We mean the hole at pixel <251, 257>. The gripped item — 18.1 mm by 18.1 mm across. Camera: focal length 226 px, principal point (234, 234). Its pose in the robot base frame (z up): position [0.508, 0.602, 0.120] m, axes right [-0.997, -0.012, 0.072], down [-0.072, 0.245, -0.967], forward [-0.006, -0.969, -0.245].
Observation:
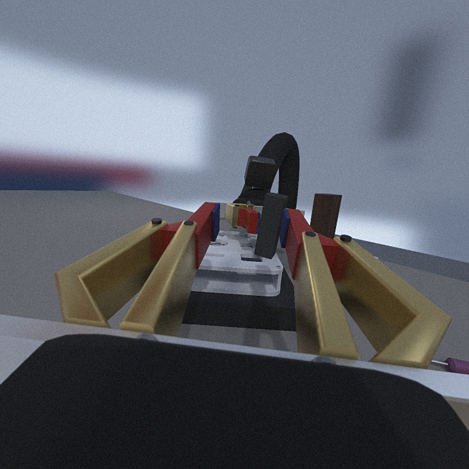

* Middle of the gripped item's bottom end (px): (264, 253)
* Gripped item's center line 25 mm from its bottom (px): (269, 230)
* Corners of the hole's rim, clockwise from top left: (240, 253), (261, 254), (263, 262), (240, 260)
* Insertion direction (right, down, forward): [-0.07, 0.97, 0.25]
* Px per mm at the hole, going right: 1.0
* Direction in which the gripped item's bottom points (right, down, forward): [-0.14, 0.93, 0.35]
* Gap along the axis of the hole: 2 mm
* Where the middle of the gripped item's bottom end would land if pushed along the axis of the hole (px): (264, 255)
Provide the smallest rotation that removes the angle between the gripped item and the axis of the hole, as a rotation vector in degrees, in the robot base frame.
[6, 4, 0]
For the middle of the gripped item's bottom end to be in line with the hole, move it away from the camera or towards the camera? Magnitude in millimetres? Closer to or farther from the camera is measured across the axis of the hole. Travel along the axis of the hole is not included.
Hard to tell from this view: probably between 14 mm towards and 2 mm towards. A closer look or another angle would help.
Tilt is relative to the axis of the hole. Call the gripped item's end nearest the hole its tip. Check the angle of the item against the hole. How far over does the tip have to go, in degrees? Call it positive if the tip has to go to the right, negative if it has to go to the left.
+4.7°
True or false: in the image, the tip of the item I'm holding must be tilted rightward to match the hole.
True
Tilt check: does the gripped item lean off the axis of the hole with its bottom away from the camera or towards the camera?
Away
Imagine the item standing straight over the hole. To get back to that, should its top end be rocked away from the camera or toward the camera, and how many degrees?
Away from the camera, 5.9 degrees.
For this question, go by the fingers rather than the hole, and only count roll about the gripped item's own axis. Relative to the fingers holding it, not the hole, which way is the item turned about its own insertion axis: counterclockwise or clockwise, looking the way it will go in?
Clockwise
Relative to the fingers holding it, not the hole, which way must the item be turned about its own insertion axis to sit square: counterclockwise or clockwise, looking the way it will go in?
Counterclockwise
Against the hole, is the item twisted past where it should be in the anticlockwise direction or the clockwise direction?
clockwise
